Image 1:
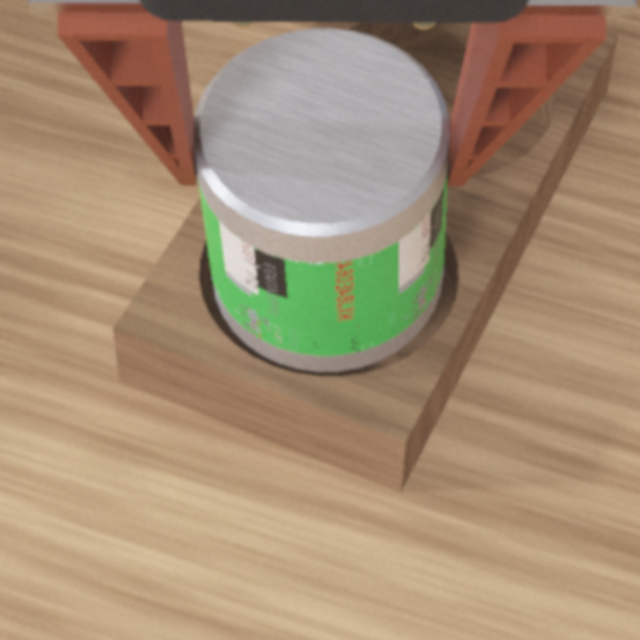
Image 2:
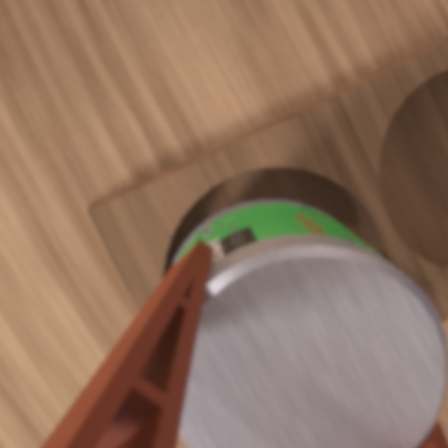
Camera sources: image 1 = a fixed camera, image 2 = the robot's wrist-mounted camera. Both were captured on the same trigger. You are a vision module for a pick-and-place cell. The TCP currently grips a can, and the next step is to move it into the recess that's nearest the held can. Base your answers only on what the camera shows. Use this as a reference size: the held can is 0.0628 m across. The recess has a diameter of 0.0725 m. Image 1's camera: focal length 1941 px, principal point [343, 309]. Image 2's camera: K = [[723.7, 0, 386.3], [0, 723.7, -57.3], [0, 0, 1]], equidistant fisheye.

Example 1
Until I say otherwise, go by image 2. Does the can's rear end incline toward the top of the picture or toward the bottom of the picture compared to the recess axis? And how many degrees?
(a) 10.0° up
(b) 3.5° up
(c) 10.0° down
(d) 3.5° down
d
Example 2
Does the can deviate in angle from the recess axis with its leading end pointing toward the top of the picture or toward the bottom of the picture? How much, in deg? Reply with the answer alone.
Up, 3.5°
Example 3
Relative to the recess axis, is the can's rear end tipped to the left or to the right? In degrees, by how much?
Left, 5.9°
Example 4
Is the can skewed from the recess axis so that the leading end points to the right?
Yes
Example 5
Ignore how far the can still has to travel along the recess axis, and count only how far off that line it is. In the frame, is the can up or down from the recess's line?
It's down from the line in the frame.
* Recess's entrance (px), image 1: [329, 270]
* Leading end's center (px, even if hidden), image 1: [327, 275]
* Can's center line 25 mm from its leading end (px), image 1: [325, 225]
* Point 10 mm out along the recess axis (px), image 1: [329, 248]
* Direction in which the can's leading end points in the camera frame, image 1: [0.02, 0.51, 0.86]
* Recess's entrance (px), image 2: [280, 280]
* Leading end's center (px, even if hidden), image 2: [271, 297]
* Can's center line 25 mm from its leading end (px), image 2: [282, 322]
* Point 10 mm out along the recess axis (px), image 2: [288, 286]
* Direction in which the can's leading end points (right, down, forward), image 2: [-0.27, 0.20, 0.94]
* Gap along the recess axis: 5.5 mm
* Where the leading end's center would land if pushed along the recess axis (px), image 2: [267, 294]
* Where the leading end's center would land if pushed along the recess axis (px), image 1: [327, 287]
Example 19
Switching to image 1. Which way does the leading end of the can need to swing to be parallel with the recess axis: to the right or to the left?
Left
